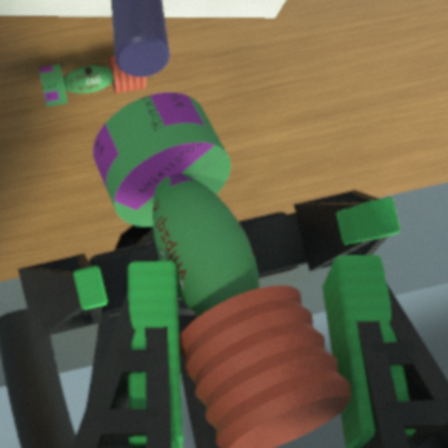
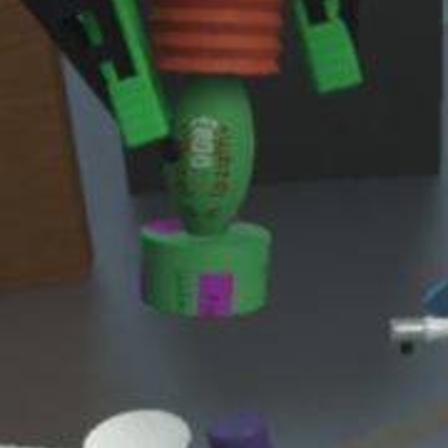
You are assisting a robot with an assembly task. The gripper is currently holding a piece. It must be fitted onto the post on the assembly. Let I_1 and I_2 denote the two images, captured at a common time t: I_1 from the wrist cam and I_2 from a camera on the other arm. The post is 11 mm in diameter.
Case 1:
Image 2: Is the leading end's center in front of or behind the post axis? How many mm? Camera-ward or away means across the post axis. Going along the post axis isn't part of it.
4.1 mm behind

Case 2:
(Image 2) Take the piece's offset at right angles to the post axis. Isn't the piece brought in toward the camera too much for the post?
No
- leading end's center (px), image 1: (149, 137)
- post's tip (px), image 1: (142, 59)
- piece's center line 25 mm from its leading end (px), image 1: (202, 247)
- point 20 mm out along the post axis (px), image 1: (151, 138)
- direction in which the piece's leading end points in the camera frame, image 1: [-0.35, -0.82, 0.45]
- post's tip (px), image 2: (234, 423)
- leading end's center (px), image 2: (202, 297)
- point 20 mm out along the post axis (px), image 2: (208, 320)
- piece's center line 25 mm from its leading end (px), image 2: (209, 155)
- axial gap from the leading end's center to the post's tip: 22.9 mm
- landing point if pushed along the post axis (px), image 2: (232, 414)
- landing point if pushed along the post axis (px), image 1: (139, 44)
